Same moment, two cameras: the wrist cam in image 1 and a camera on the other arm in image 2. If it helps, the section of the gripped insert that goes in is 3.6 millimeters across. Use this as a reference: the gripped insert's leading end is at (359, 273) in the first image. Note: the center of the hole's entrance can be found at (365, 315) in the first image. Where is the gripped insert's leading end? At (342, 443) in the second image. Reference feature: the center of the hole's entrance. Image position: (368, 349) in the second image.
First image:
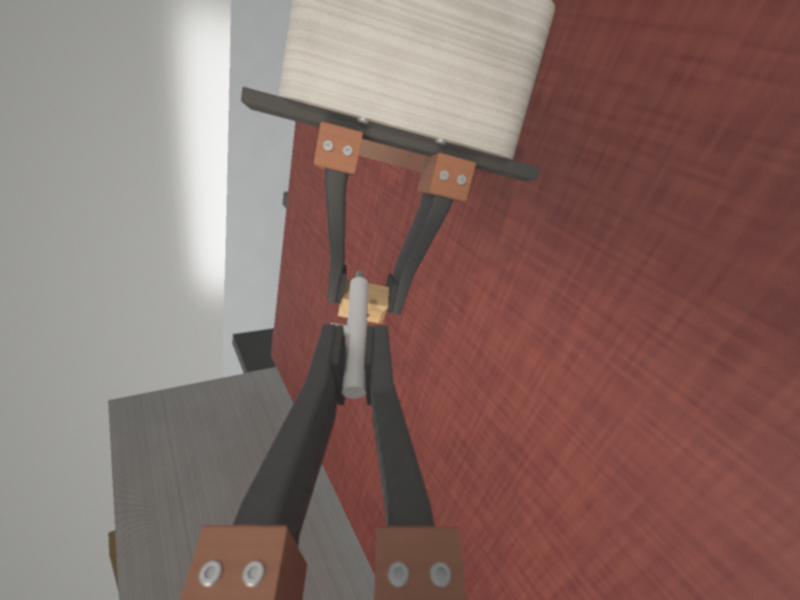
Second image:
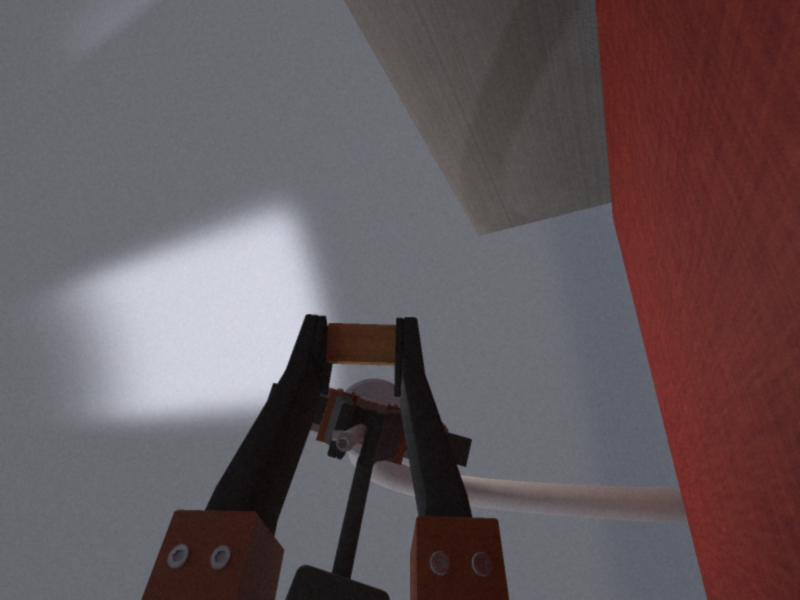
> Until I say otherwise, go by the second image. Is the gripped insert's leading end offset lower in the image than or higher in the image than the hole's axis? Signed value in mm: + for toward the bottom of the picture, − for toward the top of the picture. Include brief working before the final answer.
Tip at (342, 443), hole at (368, 349)
Gap along the axis ≈ 9.2 mm
Pushed straight in, it lands at (339, 447)
Its miss has a component of 98.0 px toward the bottom of the picture
Scale that way ≈ 2.95 px/mm
Offset = 98.0 / 2.95 = 33.2 mm
So: 33.2
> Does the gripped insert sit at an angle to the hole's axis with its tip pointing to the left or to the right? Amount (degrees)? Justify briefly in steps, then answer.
Tip at (342, 443)
50 mm back along its center line: (359, 432)
If it were straight, that would be at (356, 430)
The difference has a component of 3.6 px to the right
At about 2.07 px/mm, that's 3.6 / 2.07 = 1.7 mm
Its rear end leans asin(1.7 / 50) = 2° that way, so its tip points to the left
So: 2° left
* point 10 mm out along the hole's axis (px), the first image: (364, 331)
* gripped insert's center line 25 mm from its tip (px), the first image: (357, 320)
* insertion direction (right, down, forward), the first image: [0.00, -0.71, 0.70]
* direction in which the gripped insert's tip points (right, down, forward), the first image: [-0.04, -0.71, 0.70]
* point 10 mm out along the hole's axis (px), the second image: (370, 351)
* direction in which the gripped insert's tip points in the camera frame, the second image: [-0.03, -0.24, -0.97]
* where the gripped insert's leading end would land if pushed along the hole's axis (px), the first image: (361, 258)
